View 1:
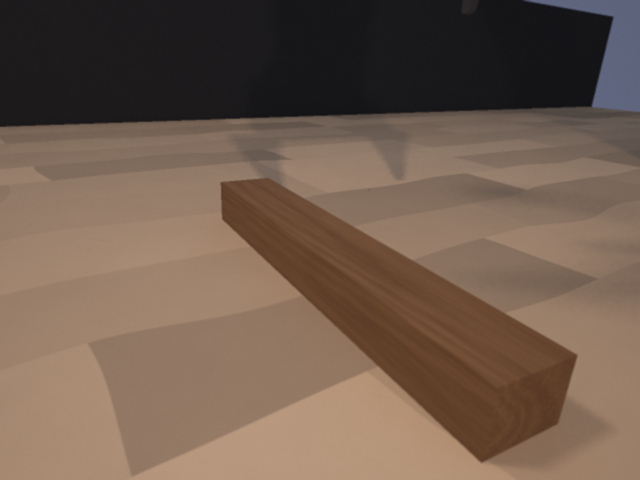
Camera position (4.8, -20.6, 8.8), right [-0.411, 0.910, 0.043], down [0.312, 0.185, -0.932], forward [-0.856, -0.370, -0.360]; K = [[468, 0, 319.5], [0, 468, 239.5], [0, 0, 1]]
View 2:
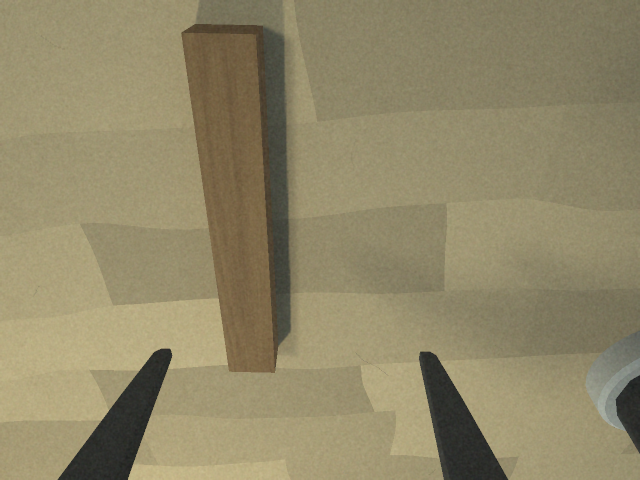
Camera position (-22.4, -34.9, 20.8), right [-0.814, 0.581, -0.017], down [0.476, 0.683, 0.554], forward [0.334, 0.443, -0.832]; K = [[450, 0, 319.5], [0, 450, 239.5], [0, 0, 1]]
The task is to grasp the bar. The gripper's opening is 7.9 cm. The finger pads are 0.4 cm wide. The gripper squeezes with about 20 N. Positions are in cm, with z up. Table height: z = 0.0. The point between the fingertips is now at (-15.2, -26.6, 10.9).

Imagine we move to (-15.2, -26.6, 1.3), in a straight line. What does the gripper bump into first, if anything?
The bar
